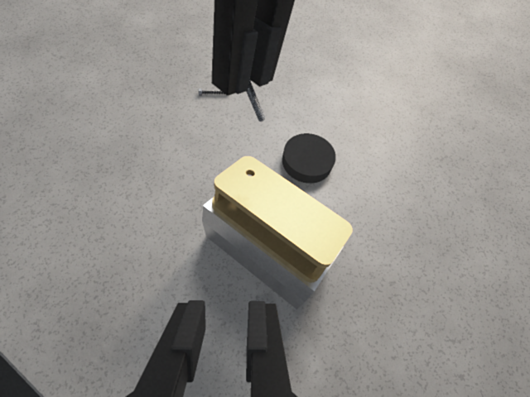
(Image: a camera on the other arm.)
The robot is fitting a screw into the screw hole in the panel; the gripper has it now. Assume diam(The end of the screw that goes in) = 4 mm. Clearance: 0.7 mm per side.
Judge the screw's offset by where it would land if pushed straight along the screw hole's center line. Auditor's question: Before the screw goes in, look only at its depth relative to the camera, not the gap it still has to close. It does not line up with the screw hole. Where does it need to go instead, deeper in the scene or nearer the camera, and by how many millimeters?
Deeper in the scene, 2.3 mm
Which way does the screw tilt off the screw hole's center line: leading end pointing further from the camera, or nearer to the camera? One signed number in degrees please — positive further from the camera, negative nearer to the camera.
+13.1
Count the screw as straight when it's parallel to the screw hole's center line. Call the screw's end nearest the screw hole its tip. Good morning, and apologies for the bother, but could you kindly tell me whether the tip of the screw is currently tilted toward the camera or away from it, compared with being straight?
Away
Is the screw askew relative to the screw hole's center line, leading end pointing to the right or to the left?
Right
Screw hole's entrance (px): [250, 173]
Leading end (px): [261, 119]
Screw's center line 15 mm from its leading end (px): [252, 97]
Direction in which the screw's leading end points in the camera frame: [0.28, 0.49, 0.82]
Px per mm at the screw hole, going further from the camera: 1.1
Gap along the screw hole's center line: 43.7 mm
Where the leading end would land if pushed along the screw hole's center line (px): [247, 175]
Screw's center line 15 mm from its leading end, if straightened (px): [267, 94]
